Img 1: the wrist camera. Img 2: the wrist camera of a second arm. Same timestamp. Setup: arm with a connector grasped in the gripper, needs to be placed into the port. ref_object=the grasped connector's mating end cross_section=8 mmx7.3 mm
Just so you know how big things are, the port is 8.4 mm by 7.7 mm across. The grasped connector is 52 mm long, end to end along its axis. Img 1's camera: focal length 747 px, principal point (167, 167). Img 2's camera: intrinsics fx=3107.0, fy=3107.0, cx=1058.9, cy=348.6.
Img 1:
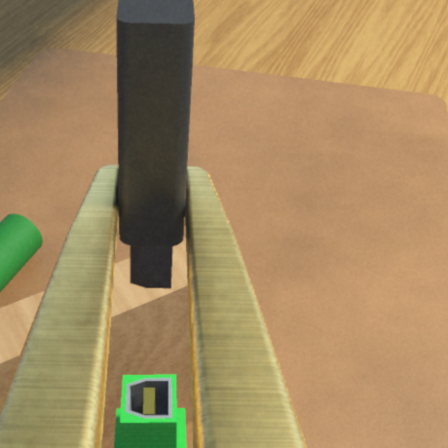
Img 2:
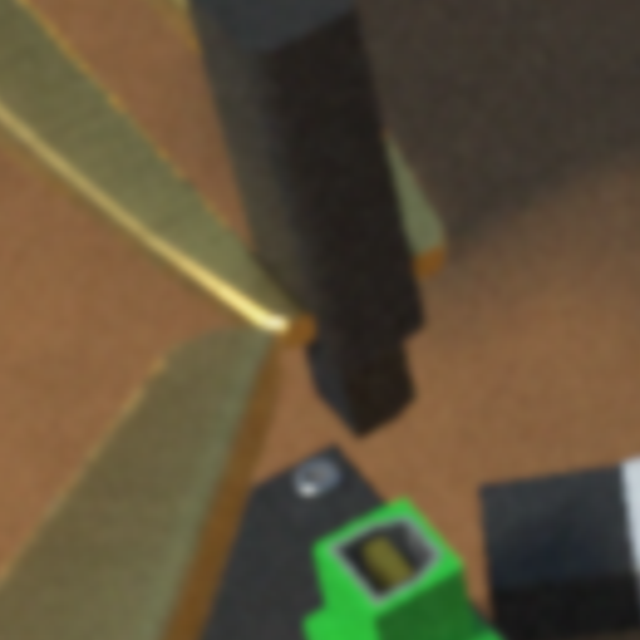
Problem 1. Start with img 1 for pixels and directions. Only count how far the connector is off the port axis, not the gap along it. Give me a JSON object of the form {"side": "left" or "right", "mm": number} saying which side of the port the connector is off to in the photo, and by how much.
{"side": "right", "mm": 1}
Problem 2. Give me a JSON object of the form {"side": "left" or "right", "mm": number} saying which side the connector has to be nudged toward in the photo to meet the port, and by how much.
{"side": "left", "mm": 1}
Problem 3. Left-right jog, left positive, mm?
1 mm
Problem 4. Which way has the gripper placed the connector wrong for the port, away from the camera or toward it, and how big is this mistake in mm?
Away from the camera, 4 mm.
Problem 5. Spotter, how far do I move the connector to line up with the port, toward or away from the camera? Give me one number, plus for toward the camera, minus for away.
+4 mm
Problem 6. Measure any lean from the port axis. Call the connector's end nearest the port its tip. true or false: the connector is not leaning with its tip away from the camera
false
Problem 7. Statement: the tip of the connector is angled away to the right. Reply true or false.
false
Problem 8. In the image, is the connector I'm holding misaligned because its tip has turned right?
No
